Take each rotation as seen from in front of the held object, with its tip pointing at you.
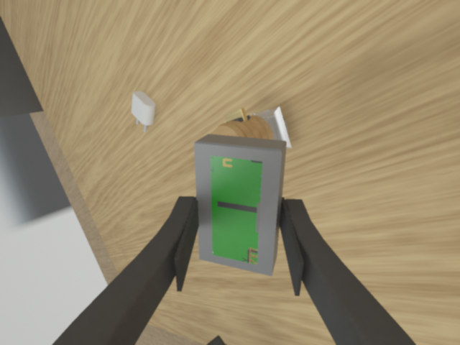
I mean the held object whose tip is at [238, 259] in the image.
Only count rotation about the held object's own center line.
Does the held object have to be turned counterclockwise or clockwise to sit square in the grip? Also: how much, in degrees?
16° clockwise
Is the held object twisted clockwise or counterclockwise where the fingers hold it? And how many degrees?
16° counterclockwise
